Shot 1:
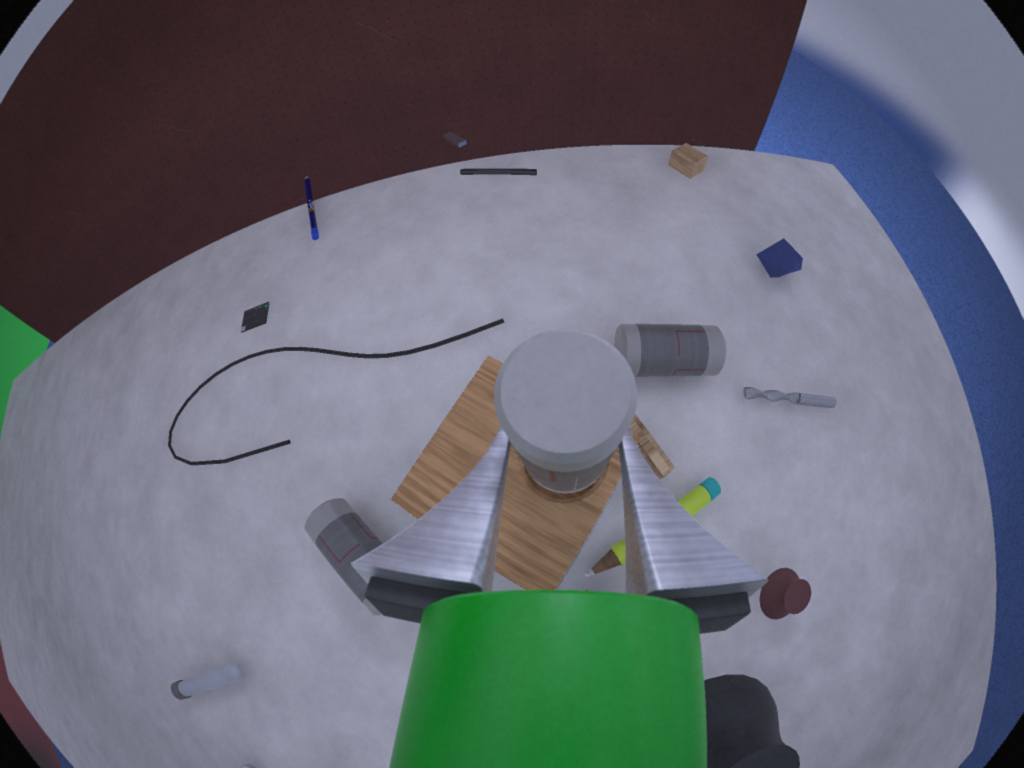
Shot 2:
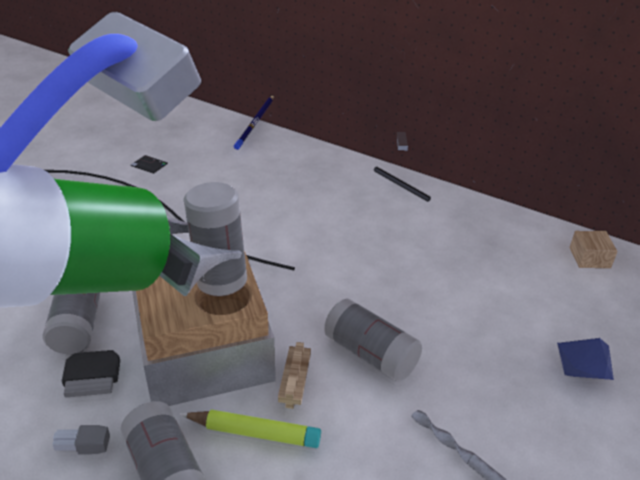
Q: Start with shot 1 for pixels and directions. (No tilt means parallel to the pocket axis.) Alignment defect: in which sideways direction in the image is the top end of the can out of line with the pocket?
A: Left
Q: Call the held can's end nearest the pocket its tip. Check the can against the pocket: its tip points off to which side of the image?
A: Right
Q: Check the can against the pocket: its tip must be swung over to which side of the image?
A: Left
